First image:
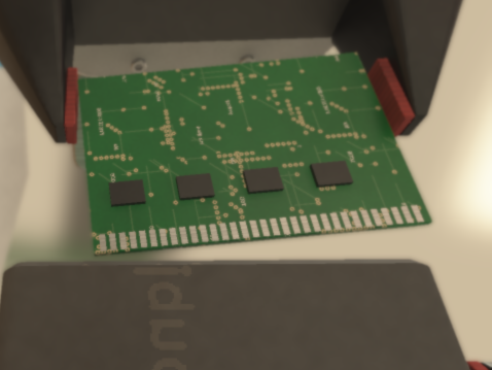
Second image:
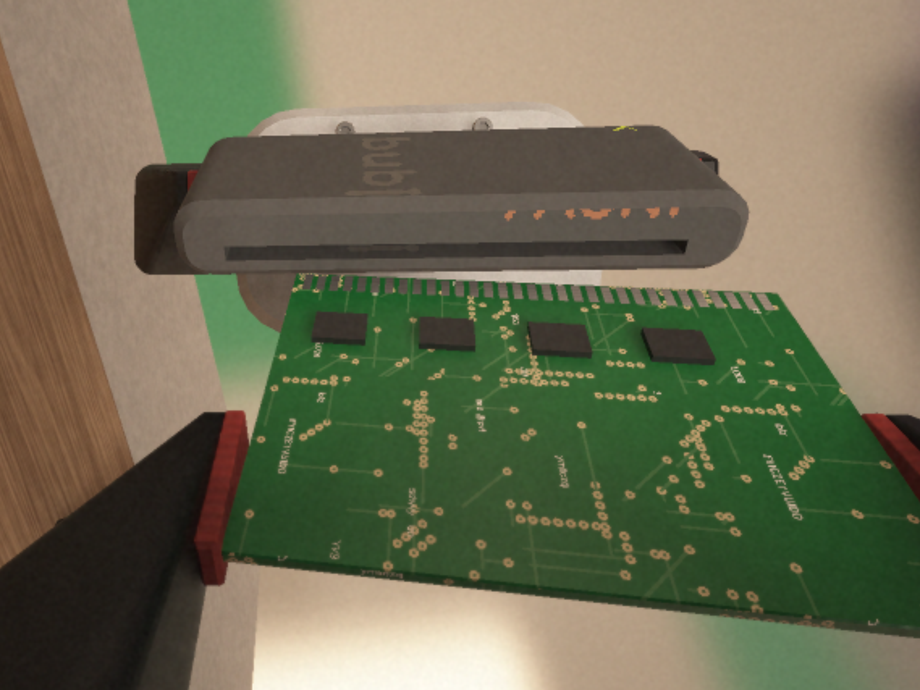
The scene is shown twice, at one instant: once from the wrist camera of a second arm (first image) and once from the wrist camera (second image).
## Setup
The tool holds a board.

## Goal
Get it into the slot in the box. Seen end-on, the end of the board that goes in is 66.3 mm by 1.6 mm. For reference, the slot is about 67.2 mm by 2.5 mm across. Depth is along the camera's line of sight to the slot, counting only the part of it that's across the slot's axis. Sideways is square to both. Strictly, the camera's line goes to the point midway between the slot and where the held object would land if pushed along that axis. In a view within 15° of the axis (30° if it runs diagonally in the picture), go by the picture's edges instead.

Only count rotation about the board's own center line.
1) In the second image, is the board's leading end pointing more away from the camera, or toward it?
away

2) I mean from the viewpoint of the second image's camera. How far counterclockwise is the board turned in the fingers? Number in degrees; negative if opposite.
0
